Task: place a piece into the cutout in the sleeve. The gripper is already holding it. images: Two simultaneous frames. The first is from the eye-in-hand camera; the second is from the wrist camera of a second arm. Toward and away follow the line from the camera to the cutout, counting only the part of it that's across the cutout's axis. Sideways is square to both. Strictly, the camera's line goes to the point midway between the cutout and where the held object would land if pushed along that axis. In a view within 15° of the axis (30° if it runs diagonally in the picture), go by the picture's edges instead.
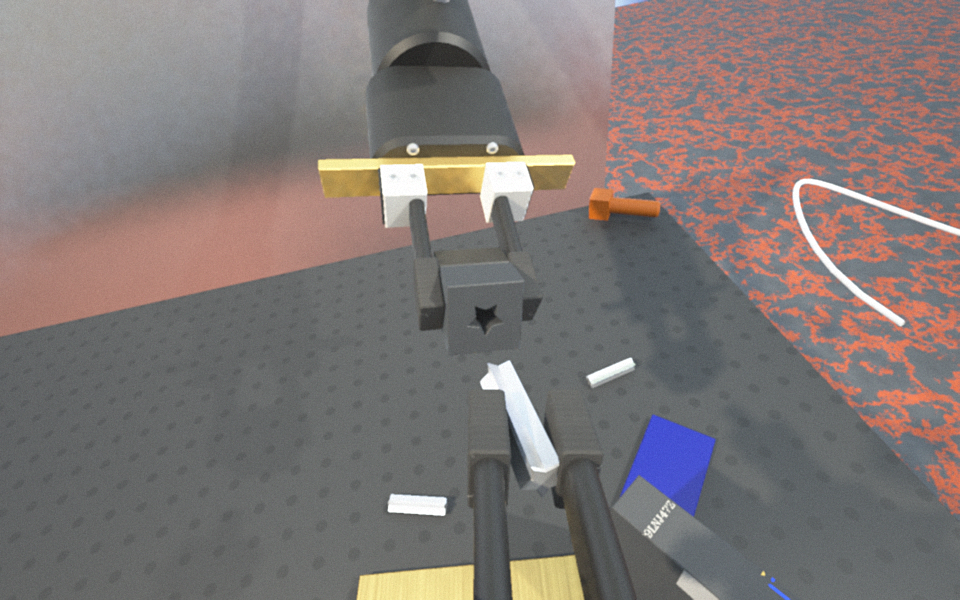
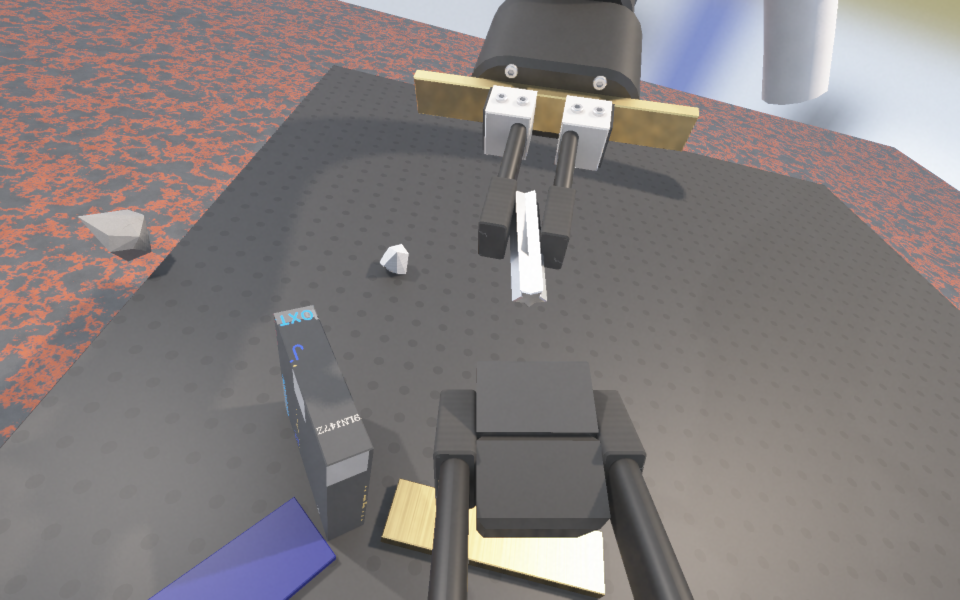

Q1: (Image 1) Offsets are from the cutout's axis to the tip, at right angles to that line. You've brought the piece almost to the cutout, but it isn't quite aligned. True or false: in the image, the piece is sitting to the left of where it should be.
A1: True

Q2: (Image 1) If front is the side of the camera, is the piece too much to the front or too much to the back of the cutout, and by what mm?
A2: Too much to the back, 2 mm.

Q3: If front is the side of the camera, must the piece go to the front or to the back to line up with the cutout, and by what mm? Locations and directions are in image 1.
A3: To the front, 2 mm.

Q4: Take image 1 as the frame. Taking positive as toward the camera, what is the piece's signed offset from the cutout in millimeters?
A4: -2 mm
